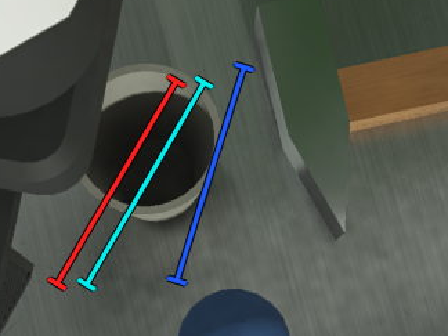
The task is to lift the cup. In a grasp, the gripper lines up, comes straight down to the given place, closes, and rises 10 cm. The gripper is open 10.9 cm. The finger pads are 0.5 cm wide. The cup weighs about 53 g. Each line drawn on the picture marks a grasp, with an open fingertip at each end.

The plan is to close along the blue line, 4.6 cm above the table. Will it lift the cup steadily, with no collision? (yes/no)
no
